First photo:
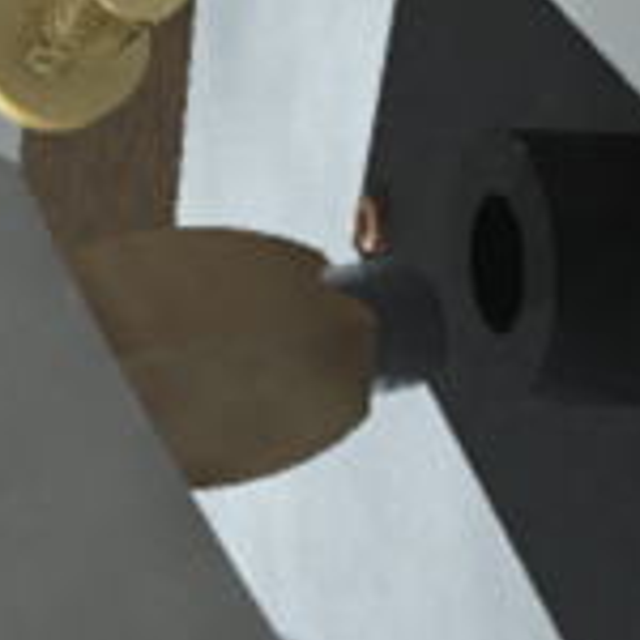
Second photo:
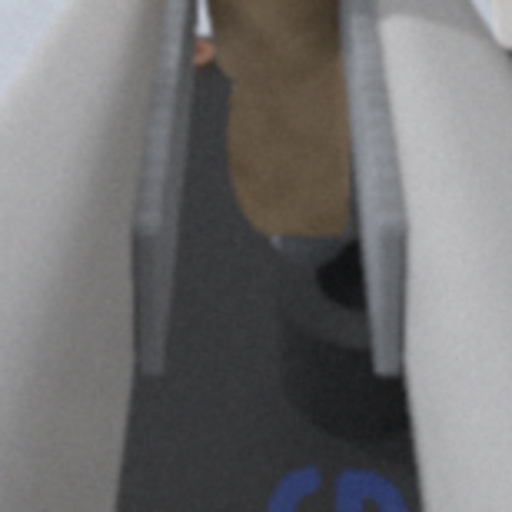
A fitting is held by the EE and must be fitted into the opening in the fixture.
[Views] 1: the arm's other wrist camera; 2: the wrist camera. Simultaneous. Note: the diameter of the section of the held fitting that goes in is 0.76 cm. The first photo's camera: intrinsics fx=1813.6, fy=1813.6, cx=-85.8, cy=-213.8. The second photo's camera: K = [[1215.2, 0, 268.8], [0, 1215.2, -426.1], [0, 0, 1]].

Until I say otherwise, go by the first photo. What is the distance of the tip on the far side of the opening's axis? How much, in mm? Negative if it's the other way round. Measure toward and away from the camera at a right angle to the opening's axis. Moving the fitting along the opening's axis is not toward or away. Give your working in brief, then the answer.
The first photo: tip at (423, 319), opening at (496, 262)
The second photo: tip at (313, 237), opening at (359, 274)
Let g be the gap along the axis, d the offset away from the first photo's camera, and s the offset downward in the first photo
s ≈ 3.5 mm
In the first photo it looks 4.4 mm out along the axis: 0.92 g + 0.38 d - 0.01 s = 4.4
In the second photo it looks -4.3 mm across the axis (right is positive): -0.48 d - 0.88 s = -4.3
Solving: g = 3.8 mm, d = 2.5 mm
=> 2.5
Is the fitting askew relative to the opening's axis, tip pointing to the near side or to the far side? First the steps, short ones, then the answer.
If it were straight, the fitting would be seen about 69° from end-on
It's seen about 64° from end-on
Its tail end leans 69 - 64 = 5° to the near side, so its tip points to the far side
=> Far side
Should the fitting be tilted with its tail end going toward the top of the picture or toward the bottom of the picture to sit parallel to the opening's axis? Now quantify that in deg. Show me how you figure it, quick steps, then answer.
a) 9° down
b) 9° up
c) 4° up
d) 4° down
Tip at (423, 319)
10 mm back along its center line: (269, 341)
If it were straight, that would be at (260, 314)
The difference has a component of 26.6 px toward the bottom of the picture
At about 17.52 px/mm, that's 26.6 / 17.52 = 1.5 mm
Its tail end leans asin(1.5 / 10) = 9° that way, so its tip points toward the top of the picture
=> b
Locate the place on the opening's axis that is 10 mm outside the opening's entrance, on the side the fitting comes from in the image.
(332, 256)
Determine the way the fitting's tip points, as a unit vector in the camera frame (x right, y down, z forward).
[0.97, -0.06, 0.22]
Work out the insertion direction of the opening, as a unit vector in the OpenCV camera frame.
[0.99, 0.06, 0.08]
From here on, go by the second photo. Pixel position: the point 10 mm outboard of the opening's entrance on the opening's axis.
(356, 185)
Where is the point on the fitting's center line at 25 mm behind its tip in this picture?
(279, 38)
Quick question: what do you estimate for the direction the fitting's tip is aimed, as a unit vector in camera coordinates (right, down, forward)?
[0.13, 0.91, 0.40]
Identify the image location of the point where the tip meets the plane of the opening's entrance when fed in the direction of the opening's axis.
(314, 269)
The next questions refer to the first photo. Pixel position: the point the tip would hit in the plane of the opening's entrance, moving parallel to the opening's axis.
(482, 321)
